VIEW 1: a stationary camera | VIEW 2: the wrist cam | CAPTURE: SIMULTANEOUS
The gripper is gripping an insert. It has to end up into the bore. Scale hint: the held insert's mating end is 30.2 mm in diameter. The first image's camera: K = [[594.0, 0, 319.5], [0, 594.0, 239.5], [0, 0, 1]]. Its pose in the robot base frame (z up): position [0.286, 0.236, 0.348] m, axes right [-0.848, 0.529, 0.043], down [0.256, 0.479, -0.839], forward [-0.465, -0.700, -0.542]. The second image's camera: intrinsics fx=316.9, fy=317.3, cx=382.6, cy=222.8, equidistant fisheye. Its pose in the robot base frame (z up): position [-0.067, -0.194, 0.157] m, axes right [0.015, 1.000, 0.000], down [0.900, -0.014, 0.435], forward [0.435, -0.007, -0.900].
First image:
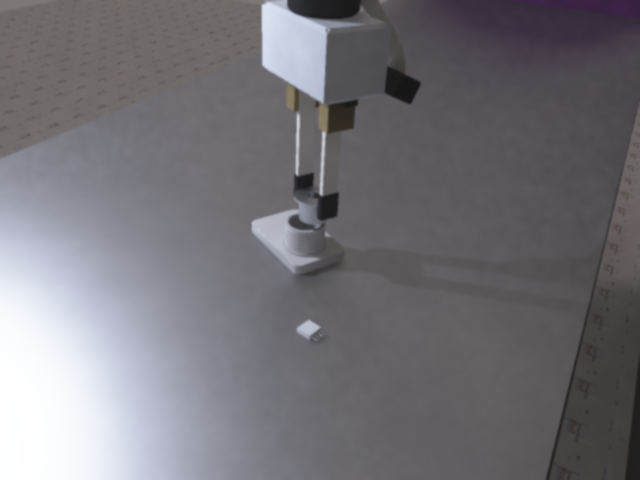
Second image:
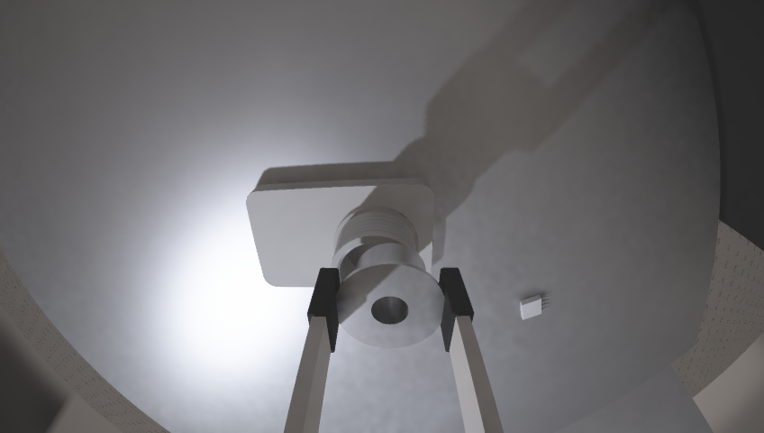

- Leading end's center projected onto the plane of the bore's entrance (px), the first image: (313, 223)
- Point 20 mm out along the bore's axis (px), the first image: (305, 204)
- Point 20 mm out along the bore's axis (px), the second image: (373, 303)

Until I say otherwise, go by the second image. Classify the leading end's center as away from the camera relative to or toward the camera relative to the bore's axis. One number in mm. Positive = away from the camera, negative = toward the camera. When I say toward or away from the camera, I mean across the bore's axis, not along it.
-6
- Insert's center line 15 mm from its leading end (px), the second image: (390, 295)

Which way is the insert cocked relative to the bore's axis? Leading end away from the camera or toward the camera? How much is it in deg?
1° away
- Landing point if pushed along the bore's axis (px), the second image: (390, 264)
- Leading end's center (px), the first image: (314, 217)
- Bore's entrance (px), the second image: (374, 275)
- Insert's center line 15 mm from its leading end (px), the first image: (314, 203)
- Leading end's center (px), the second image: (390, 274)
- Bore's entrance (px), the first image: (305, 221)

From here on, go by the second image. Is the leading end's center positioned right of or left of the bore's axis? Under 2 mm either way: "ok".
Right

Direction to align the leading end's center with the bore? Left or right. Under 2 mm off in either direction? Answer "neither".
Left

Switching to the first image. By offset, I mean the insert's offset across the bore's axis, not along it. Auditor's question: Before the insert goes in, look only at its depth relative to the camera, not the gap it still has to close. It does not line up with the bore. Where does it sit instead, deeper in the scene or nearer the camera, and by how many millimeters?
Nearer the camera, 3 mm
